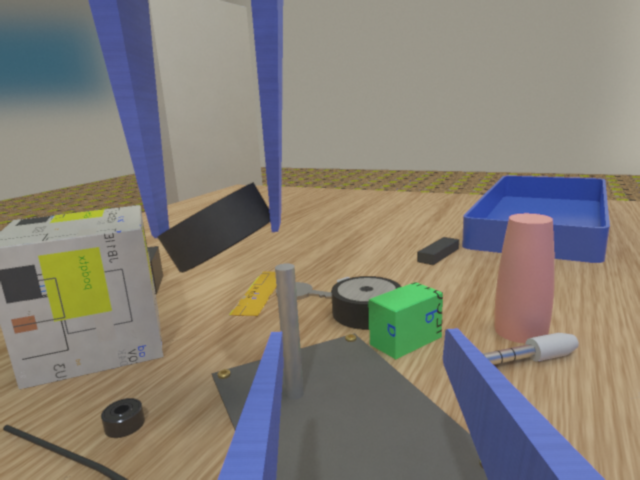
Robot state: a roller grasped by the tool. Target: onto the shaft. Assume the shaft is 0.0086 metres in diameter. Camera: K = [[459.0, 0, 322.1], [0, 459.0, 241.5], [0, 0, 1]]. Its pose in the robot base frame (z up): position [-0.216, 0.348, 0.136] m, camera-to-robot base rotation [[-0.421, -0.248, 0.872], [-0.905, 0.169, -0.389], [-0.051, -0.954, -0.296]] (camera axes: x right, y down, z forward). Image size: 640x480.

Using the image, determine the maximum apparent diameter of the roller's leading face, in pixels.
109 px

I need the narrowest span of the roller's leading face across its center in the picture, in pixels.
6 px

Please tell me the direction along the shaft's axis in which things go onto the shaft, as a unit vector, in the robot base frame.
[0.00, 0.00, -1.00]

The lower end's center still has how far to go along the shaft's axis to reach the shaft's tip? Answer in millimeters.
11.6 mm

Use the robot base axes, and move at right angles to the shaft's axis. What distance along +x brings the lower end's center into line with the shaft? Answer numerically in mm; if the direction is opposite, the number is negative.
-8.4

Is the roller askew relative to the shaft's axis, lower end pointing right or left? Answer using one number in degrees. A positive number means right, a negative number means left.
+25

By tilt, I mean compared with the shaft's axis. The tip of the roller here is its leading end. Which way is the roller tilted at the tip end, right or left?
Right

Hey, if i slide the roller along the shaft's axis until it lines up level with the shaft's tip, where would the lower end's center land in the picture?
x=231, y=270

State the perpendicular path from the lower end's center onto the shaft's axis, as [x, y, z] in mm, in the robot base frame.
[-8.4, -21.5, 0.0]

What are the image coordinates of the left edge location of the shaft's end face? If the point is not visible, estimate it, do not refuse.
x=274, y=267

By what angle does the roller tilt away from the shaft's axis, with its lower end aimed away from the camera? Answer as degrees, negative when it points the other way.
-12

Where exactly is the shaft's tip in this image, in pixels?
x=284, y=266

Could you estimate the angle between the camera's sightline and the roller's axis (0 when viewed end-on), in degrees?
87°

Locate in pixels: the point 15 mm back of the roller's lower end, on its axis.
x=209, y=214

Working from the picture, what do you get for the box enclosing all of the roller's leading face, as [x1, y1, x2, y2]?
[180, 218, 274, 274]

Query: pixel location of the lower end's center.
x=228, y=245

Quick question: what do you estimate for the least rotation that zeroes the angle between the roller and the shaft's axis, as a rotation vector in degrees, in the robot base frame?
[22, -17, 0]

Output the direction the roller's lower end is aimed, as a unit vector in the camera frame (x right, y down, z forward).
[0.49, 0.86, 0.15]
